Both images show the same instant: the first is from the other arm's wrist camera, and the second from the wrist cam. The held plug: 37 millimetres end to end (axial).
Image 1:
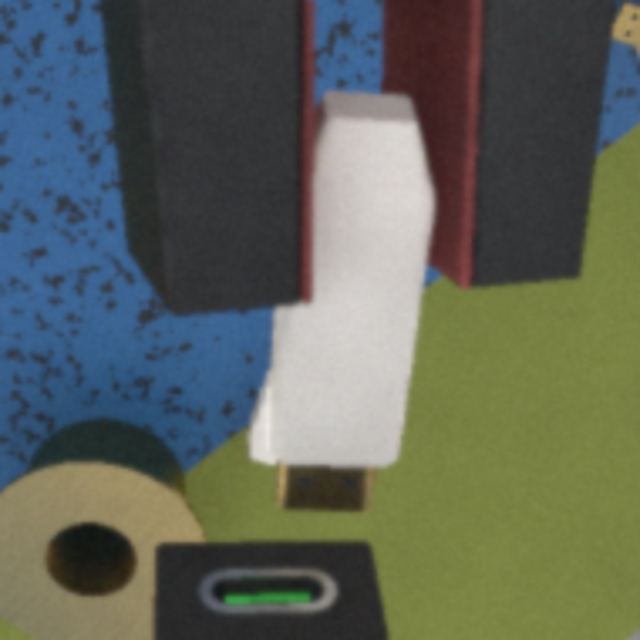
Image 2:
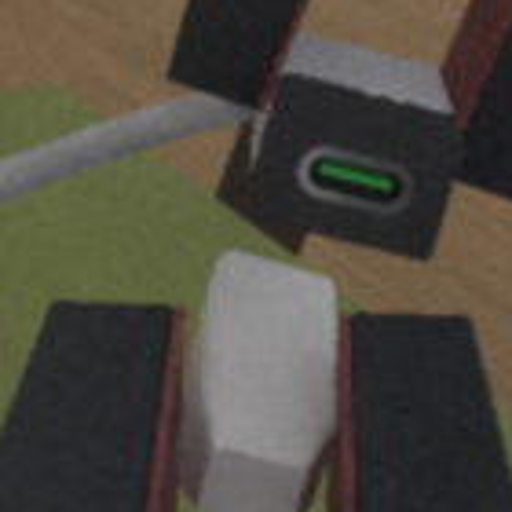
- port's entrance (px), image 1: (268, 590)
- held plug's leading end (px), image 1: (323, 503)
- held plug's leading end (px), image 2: (269, 272)
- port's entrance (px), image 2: (355, 180)
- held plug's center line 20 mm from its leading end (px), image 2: (260, 376)
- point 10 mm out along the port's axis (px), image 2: (360, 222)
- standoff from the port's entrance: 0.2 mm
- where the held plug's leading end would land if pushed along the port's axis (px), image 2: (269, 271)
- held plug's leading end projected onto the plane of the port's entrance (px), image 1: (323, 506)
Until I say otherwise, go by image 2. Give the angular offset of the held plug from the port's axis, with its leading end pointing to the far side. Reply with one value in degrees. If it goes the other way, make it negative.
1
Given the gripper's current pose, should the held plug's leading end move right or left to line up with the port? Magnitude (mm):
8.2 mm right
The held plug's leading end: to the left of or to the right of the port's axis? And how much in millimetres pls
8.2 mm left
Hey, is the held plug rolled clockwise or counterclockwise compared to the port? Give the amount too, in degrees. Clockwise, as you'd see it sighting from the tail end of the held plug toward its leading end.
2° clockwise
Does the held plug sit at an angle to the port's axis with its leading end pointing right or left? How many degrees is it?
1° right
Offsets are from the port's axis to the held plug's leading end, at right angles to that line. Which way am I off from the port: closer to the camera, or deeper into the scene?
Deeper into the scene.
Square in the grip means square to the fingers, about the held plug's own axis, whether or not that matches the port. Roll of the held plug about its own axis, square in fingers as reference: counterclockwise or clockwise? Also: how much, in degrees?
14° clockwise
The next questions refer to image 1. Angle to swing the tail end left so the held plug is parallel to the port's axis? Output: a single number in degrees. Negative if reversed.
1
